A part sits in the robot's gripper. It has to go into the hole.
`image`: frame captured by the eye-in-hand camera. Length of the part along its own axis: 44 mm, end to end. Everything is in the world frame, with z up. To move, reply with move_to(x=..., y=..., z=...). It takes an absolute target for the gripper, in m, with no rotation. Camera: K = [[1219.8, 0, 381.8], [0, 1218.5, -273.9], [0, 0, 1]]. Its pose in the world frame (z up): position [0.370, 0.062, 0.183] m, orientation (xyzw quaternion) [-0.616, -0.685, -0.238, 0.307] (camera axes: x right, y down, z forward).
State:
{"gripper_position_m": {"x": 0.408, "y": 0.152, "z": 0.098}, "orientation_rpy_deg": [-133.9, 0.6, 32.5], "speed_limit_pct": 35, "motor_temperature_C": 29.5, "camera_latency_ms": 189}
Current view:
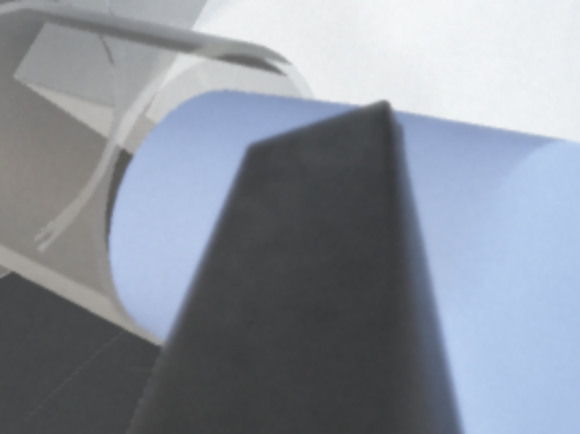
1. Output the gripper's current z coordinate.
0.098
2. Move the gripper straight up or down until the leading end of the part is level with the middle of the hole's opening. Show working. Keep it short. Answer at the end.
Now at {"x": 0.408, "y": 0.152, "z": 0.098}
Move by {"x": 0.000, "y": 0.000, "z": -0.001}
x: 0.408 + 0.000 = 0.408
y: 0.152 + 0.000 = 0.152
z: 0.098 - 0.001 = 0.097
=> move_to(x=0.408, y=0.152, z=0.097)
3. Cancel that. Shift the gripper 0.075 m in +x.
move_to(x=0.483, y=0.152, z=0.098)
